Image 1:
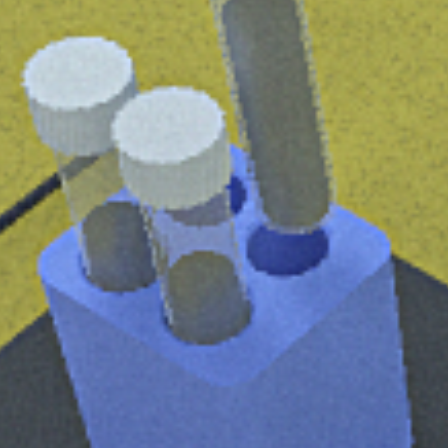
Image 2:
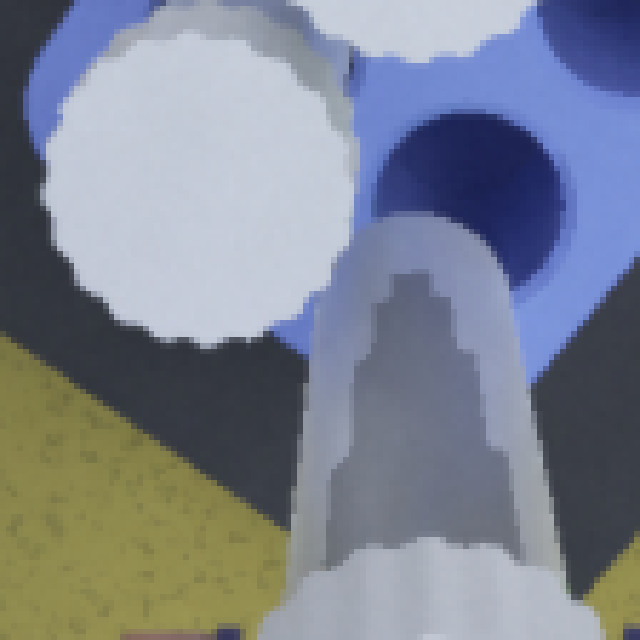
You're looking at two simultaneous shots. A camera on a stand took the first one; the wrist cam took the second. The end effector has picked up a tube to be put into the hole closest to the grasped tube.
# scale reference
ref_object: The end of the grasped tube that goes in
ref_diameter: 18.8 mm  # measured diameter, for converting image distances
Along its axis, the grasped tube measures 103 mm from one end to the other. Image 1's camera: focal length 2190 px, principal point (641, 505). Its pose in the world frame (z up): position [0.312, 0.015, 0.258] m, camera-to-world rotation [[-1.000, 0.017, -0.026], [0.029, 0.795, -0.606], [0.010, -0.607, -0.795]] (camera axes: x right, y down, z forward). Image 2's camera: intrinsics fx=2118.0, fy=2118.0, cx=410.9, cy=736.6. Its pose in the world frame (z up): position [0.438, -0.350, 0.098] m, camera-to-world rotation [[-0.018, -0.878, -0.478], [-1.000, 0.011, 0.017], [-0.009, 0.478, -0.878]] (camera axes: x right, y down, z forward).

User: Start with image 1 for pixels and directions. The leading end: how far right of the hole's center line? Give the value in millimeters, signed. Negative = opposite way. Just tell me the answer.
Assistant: 3.8
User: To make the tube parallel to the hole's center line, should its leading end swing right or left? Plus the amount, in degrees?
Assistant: left, 1°
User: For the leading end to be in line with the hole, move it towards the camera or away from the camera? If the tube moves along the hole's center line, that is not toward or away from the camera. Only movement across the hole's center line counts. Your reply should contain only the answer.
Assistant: away
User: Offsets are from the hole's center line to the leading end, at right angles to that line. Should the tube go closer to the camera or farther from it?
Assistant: Farther
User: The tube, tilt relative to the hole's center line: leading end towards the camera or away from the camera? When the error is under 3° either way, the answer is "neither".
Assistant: neither
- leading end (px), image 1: (297, 208)
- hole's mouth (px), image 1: (286, 242)
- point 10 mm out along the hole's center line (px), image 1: (281, 212)
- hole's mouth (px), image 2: (468, 212)
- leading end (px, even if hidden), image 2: (413, 308)
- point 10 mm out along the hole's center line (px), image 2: (470, 238)
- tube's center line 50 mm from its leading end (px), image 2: (420, 488)
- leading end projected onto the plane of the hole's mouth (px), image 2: (414, 259)
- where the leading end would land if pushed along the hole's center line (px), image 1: (306, 259)
